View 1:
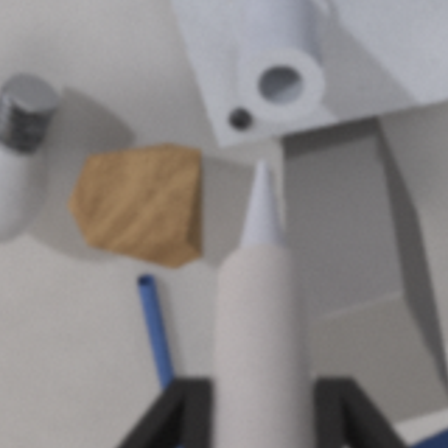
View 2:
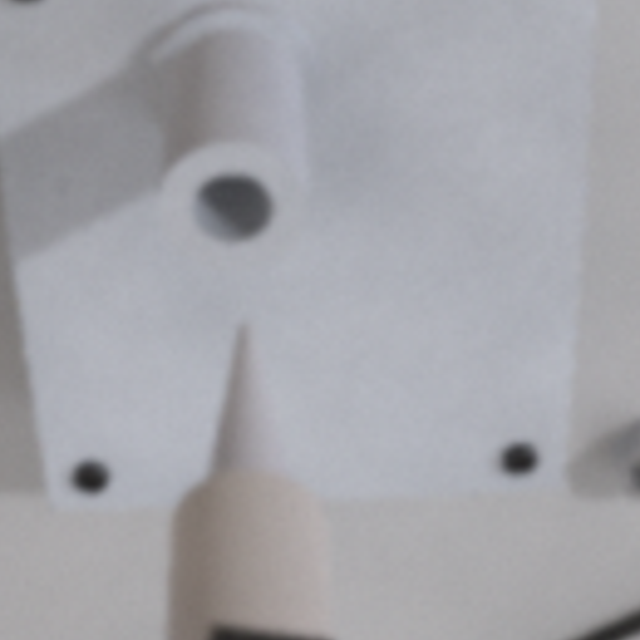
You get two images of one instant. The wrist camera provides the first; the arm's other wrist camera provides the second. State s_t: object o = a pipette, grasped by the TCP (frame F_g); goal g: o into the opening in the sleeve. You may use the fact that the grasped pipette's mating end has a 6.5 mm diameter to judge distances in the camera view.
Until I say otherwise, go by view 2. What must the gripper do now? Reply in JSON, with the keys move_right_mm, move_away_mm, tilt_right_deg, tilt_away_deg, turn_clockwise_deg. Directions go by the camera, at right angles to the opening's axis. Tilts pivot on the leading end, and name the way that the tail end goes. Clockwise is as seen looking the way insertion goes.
{"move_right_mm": -1.2, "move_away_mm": 2.5, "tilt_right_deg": 0, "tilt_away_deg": 0, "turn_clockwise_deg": 0}
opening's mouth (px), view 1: (281, 85)
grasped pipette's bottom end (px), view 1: (263, 164)
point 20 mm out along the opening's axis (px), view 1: (283, 161)
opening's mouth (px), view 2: (232, 208)
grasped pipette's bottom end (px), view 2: (247, 328)
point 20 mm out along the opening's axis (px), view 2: (231, 344)
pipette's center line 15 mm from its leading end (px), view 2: (248, 456)
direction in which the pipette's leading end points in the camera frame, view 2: [0.00, -0.54, 0.84]
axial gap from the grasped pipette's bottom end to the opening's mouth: 21.5 mm
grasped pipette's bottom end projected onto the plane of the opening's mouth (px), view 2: (246, 183)
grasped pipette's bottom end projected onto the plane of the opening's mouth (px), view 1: (263, 81)
